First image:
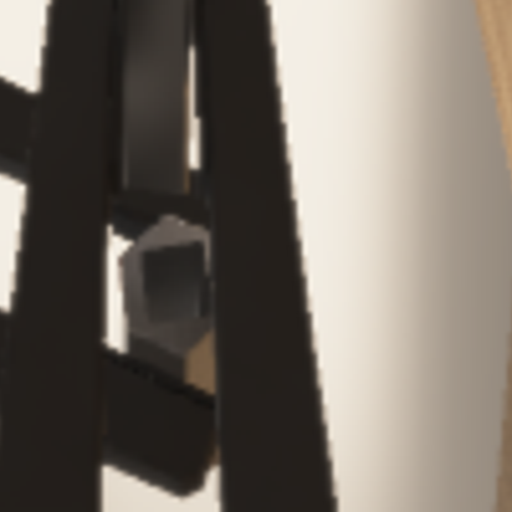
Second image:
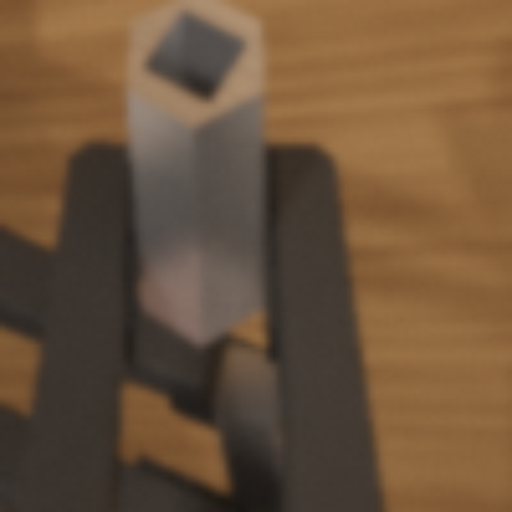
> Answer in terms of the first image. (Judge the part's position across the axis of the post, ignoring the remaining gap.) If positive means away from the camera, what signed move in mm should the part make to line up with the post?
+4.5 mm
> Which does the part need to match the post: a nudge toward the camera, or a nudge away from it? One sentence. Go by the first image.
It needs a nudge away from the camera.
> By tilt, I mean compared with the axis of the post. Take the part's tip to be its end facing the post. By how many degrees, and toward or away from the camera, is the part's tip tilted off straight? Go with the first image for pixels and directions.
5 degrees, toward the camera.
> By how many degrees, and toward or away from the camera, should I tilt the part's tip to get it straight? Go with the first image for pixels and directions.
5 degrees, away from the camera.
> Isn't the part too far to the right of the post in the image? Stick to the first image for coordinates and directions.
Yes
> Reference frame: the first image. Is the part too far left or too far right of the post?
right
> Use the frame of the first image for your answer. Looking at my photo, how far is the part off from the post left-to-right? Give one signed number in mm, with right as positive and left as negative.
+2.1 mm
